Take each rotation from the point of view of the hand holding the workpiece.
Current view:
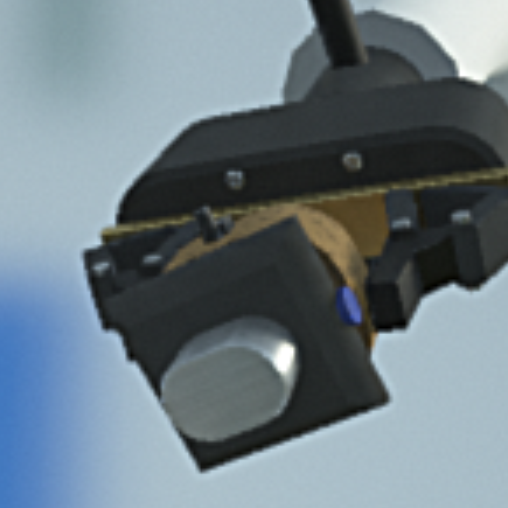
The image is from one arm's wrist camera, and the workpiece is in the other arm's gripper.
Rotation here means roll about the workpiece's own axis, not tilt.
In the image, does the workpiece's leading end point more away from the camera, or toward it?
toward
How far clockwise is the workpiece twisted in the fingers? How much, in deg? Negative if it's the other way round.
15
